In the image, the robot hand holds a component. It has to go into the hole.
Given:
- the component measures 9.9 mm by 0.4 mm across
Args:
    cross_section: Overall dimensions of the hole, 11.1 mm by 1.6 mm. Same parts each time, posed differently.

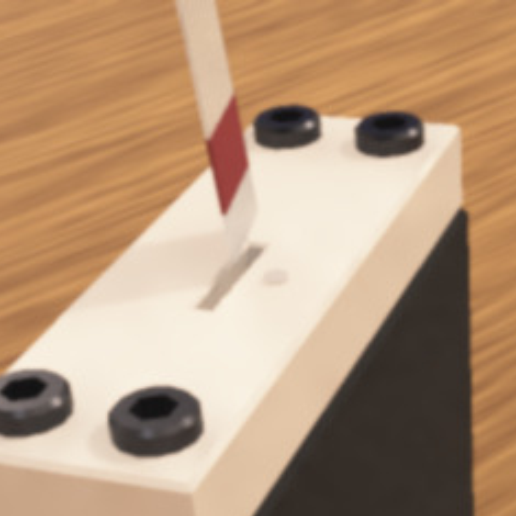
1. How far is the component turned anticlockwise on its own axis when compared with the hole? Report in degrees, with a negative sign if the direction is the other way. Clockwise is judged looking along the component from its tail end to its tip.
13
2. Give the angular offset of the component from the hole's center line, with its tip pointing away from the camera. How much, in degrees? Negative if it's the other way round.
-3
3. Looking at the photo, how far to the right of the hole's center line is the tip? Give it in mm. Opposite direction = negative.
1.6
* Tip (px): (245, 236)

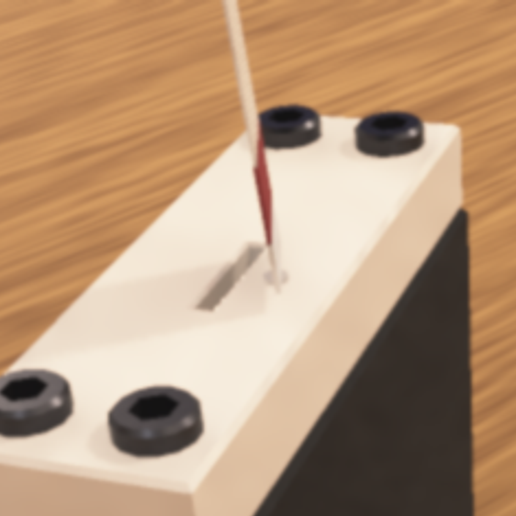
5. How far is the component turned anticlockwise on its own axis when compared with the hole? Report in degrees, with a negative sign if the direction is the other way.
22
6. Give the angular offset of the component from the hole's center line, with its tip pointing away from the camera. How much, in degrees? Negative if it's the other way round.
-2
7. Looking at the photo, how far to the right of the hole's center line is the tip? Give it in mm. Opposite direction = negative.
3.8
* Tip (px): (278, 266)

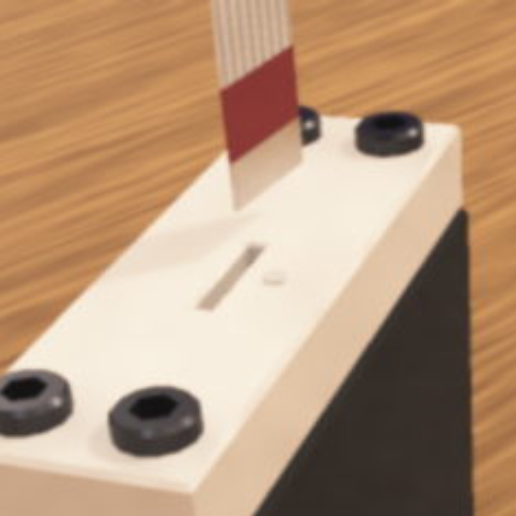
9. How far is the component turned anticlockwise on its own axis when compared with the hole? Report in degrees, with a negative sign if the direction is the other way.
-11
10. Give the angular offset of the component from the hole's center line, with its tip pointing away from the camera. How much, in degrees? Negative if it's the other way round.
1
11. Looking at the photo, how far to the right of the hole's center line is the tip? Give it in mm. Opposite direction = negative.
3.9
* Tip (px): (269, 186)

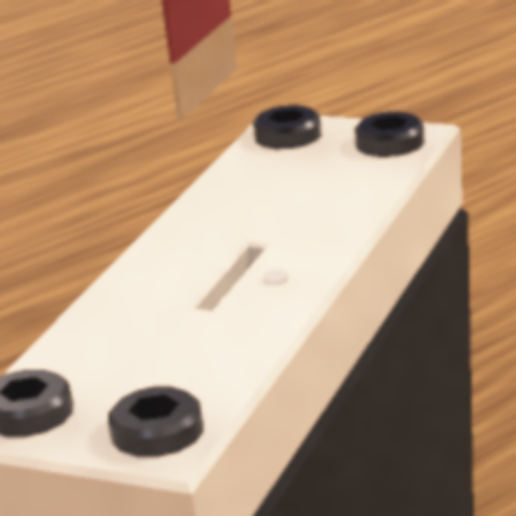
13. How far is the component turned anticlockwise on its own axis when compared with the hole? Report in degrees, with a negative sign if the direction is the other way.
0
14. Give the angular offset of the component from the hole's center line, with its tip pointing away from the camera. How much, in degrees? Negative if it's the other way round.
0
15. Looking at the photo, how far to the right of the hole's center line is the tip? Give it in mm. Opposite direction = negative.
0.0
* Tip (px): (208, 93)

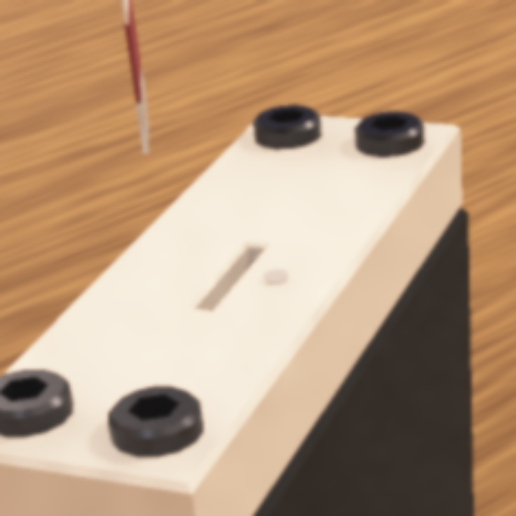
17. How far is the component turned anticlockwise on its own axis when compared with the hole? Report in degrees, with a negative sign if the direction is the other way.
26
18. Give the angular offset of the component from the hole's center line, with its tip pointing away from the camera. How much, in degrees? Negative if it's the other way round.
0
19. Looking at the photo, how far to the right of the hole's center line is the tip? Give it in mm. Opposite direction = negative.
-5.1
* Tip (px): (145, 129)

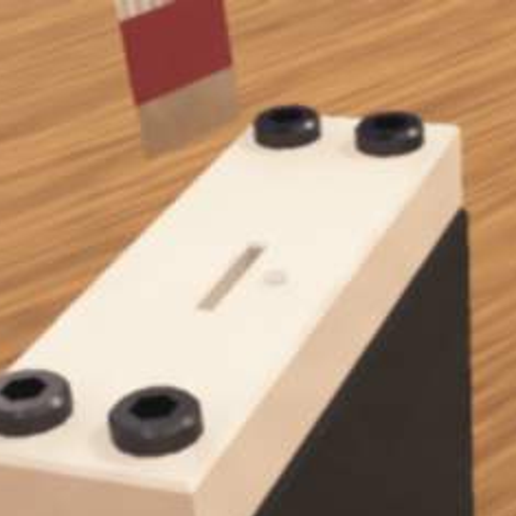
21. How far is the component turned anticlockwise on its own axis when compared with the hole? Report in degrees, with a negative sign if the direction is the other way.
-20
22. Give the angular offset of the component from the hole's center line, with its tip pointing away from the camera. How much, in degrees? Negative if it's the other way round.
-5
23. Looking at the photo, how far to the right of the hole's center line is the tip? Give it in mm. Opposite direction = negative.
-1.4
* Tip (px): (194, 138)

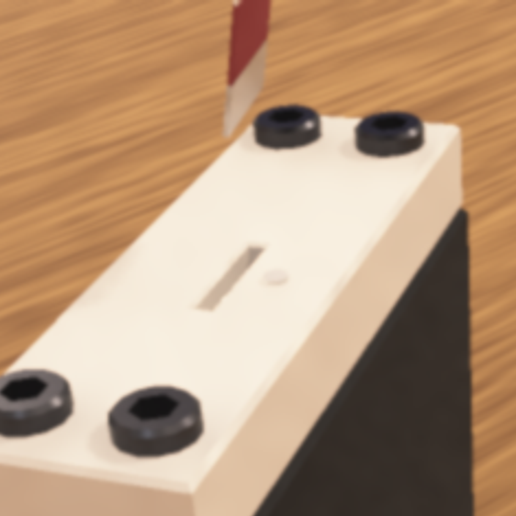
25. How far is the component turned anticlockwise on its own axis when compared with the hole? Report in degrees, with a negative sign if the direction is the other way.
7
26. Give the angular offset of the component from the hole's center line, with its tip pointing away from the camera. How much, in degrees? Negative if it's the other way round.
4
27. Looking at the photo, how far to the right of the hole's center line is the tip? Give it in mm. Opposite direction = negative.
2.5
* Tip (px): (243, 110)

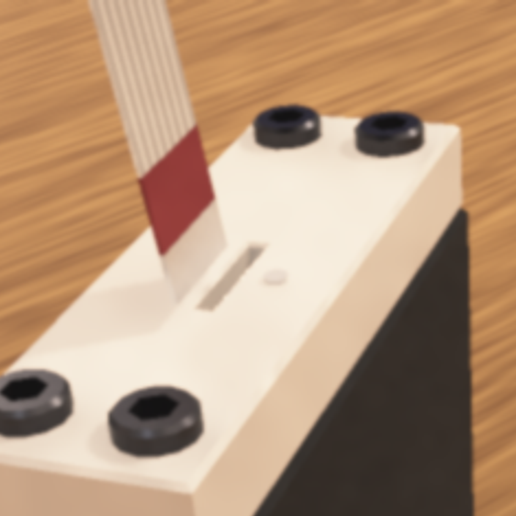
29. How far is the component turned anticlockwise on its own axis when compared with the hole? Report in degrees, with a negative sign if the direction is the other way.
1
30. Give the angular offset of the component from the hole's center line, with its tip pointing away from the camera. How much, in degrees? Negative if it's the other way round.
-3
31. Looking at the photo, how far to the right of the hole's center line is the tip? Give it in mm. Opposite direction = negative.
-2.2
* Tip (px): (201, 274)
